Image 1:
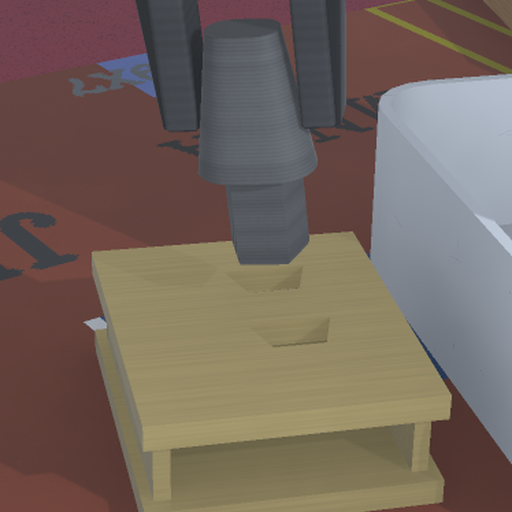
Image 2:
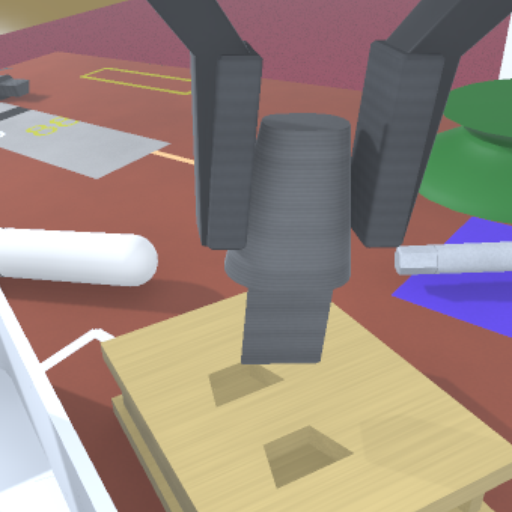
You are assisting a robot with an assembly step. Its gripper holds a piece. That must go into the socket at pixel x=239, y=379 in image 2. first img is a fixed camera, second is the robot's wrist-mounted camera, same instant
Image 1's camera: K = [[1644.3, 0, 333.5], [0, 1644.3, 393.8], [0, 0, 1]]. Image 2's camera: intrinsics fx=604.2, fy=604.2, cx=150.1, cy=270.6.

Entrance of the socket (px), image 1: (294, 332)
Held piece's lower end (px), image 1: (267, 254)
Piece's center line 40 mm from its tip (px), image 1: (243, 41)
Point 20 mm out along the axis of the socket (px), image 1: (297, 231)
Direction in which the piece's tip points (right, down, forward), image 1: [0.08, 0.84, 0.54]
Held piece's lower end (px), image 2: (275, 350)
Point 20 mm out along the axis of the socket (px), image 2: (236, 299)
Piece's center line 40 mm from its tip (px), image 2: (303, 137)
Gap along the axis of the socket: 12.0 mm
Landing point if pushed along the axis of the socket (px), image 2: (275, 398)
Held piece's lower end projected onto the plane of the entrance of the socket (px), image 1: (266, 313)
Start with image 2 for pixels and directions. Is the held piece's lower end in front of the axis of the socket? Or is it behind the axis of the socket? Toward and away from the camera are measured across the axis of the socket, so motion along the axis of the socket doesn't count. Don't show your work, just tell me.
In front
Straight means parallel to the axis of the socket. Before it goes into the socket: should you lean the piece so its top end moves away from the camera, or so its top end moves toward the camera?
toward
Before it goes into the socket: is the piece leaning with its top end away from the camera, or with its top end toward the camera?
away
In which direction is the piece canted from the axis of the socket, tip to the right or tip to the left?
Left
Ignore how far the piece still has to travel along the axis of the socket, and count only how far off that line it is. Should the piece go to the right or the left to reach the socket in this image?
The left
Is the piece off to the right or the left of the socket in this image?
The right
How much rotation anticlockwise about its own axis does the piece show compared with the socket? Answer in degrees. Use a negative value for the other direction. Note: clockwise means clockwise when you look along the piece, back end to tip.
-21
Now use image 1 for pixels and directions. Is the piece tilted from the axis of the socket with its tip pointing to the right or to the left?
Right
